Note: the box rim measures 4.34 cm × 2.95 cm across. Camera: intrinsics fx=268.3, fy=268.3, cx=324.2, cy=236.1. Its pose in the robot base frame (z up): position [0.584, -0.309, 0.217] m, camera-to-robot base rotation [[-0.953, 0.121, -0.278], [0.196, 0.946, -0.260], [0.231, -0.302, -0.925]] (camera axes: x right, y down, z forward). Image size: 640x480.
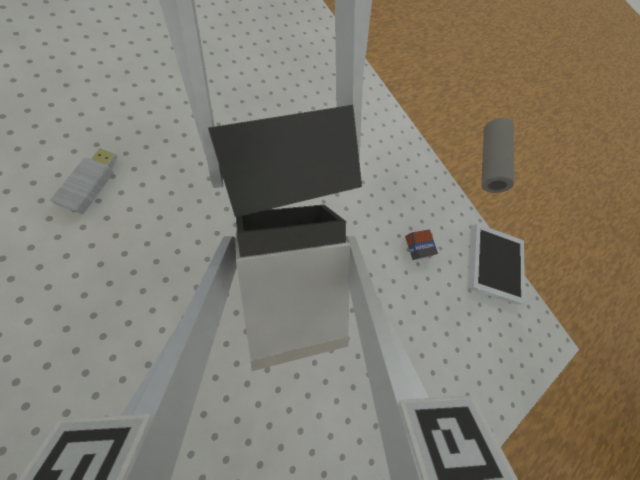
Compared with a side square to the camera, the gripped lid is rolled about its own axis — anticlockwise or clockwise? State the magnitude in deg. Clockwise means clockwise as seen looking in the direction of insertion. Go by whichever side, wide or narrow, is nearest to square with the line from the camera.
anticlockwise, 9 degrees

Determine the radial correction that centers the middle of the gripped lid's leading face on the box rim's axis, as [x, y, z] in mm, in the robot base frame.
[2.6, -0.7, -0.9]

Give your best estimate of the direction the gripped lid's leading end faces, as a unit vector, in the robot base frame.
[-0.15, 0.80, -0.58]

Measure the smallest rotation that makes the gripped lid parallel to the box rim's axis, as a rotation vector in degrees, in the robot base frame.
[-2, -5, -7]

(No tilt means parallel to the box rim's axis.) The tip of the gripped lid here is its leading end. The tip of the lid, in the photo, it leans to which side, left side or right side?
right

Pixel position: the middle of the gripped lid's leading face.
(292, 193)

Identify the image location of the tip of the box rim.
(287, 216)

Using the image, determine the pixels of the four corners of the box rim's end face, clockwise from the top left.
(235, 212), (324, 204), (346, 220), (236, 233)

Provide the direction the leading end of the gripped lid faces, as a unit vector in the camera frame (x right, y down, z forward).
[0.16, 0.91, 0.37]

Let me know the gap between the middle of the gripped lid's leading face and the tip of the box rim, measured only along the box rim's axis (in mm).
10.1 mm

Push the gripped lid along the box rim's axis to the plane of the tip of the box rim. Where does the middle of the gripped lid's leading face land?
(294, 216)
